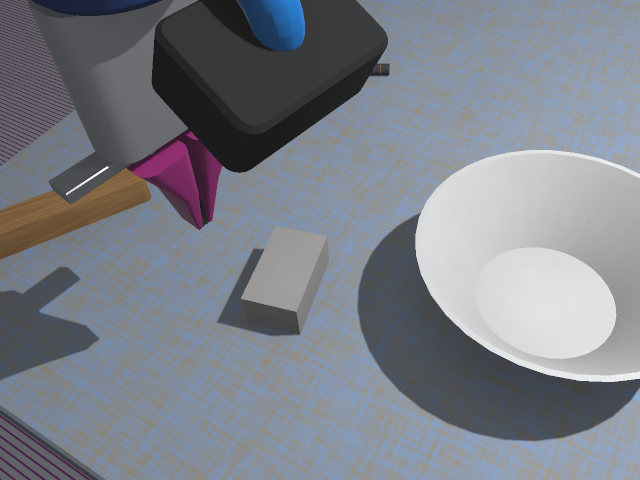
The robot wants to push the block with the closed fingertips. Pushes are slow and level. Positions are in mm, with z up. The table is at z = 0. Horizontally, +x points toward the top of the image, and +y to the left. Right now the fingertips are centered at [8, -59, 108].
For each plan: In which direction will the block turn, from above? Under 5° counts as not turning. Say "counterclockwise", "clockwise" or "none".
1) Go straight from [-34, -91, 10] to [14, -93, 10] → none
